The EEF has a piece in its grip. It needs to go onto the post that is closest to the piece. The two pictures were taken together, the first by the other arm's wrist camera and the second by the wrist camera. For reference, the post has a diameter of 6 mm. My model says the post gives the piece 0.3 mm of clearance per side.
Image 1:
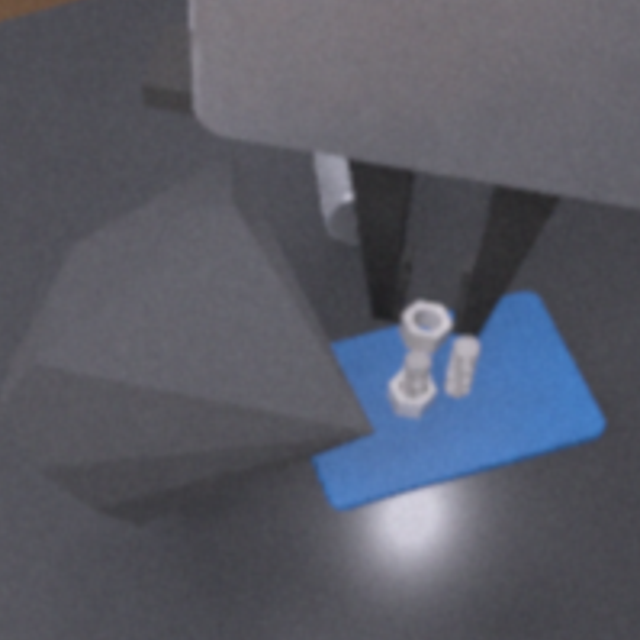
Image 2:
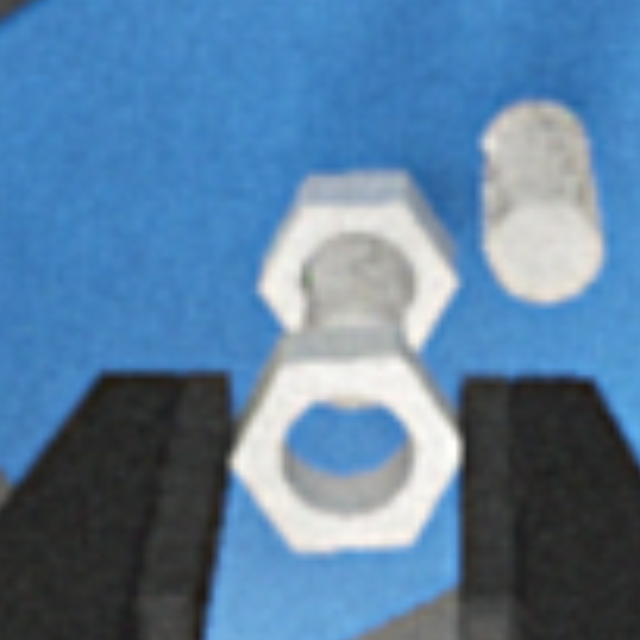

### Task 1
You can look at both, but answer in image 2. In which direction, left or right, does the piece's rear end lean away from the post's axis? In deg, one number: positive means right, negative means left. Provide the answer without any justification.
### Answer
3
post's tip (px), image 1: (418, 360)
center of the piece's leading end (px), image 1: (422, 336)
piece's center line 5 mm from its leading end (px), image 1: (427, 320)
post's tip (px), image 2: (351, 361)
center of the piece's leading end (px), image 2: (345, 414)
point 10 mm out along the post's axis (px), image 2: (342, 453)
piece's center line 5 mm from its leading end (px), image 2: (347, 455)
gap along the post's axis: 7.1 mm
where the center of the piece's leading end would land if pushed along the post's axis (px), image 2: (351, 351)
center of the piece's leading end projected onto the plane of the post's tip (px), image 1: (418, 358)
